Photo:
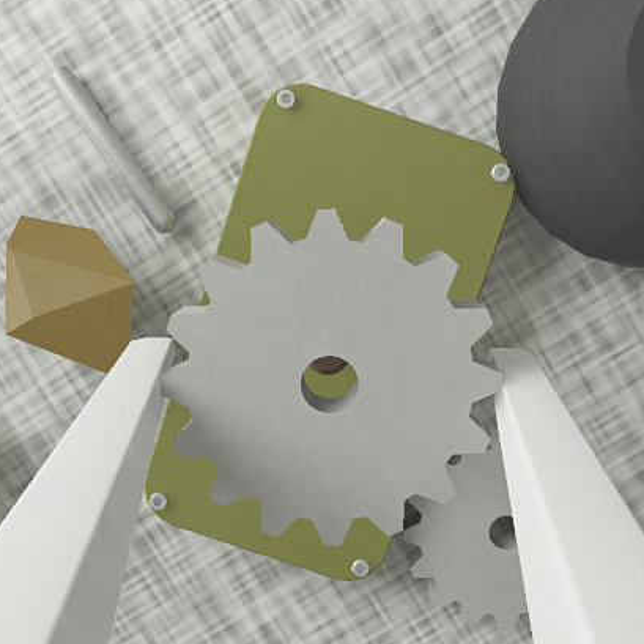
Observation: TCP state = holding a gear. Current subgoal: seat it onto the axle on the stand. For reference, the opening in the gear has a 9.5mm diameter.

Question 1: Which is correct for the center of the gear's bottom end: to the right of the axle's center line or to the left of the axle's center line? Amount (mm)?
right, 0.6 mm
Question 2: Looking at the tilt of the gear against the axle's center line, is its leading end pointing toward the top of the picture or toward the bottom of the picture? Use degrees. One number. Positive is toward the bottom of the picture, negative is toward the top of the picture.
-5
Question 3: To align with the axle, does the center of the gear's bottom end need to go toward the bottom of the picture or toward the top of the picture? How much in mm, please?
up, 2.6 mm
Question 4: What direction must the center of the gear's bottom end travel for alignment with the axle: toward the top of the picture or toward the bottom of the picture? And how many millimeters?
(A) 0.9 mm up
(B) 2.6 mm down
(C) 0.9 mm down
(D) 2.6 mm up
D
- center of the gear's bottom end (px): (330, 371)
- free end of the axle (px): (327, 351)
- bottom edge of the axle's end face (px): (327, 369)
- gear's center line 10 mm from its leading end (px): (329, 382)
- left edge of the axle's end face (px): (309, 351)
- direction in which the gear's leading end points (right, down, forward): [0.03, -0.22, 0.98]
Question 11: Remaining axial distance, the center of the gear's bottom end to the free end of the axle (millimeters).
Can't tell exactly when looking along the axis: probably 7 to 25 mm. A side view would help.
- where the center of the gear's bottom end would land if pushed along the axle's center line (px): (330, 365)
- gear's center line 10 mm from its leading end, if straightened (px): (330, 377)
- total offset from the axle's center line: 2.7 mm
